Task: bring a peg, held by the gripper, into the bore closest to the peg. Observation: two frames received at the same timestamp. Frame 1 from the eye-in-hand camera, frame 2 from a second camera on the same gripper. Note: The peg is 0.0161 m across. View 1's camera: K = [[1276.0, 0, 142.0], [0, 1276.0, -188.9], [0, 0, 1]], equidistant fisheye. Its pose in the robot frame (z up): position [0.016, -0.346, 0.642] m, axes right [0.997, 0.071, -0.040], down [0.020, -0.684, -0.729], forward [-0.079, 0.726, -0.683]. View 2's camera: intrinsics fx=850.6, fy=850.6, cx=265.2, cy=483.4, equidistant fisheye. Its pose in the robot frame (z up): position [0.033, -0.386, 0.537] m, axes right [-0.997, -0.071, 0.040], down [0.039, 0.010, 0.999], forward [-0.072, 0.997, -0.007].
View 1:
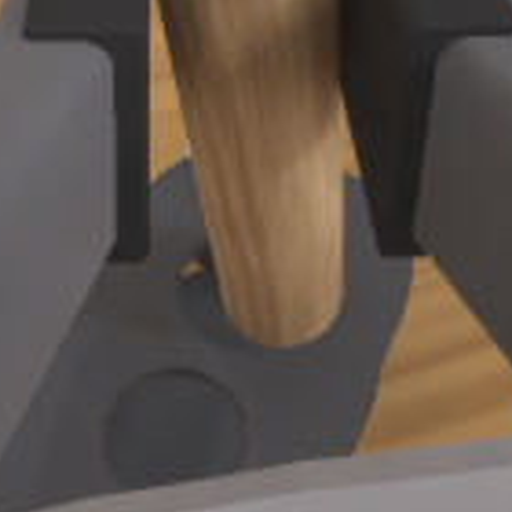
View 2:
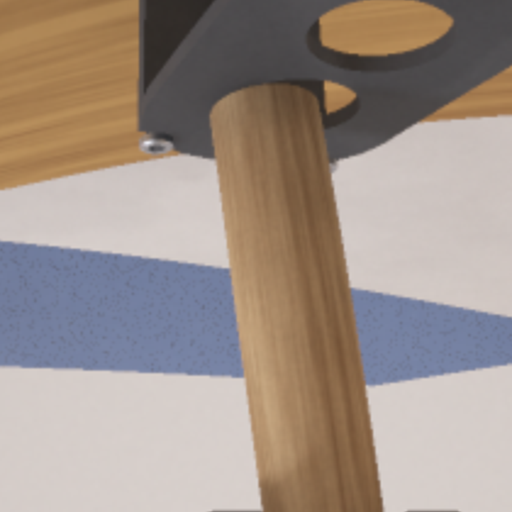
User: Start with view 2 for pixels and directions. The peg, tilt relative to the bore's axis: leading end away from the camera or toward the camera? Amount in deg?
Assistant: away, 3 degrees
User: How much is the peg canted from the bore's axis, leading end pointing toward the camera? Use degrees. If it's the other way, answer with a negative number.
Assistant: -3
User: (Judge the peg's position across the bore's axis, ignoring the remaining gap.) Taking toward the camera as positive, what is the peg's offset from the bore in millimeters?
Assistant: 1 mm
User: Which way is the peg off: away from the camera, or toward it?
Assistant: toward
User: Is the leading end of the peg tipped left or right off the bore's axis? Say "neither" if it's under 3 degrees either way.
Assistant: left
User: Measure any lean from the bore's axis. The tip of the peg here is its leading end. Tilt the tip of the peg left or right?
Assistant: Right
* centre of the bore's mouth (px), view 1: (247, 289)
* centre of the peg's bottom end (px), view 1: (282, 292)
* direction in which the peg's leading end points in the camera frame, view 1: [0.13, 0.68, 0.72]
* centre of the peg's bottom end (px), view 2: (264, 111)
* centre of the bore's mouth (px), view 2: (295, 108)
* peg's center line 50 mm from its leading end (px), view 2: (313, 443)
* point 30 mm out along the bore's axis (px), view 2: (305, 299)
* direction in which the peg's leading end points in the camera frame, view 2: [-0.13, -0.99, 0.07]
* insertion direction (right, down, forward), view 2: [-0.04, -1.00, 0.01]
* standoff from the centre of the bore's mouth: 1 mm
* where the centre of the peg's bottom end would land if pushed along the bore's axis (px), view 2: (264, 105)
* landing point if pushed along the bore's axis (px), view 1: (282, 296)
